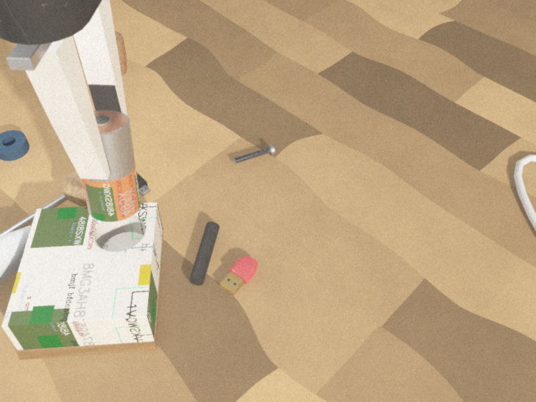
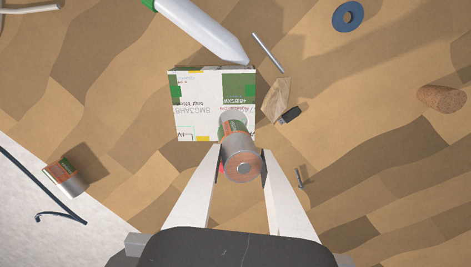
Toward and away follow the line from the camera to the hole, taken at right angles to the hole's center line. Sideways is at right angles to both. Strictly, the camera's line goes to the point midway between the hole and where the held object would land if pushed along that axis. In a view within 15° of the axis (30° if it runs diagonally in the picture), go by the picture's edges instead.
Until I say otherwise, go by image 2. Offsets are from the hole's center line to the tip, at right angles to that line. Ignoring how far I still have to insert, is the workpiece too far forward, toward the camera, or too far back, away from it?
It's too far back.

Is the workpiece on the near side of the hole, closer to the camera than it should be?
No

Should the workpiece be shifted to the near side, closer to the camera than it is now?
Yes

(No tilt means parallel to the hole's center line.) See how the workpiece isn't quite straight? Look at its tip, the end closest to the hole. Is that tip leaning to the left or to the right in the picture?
Left
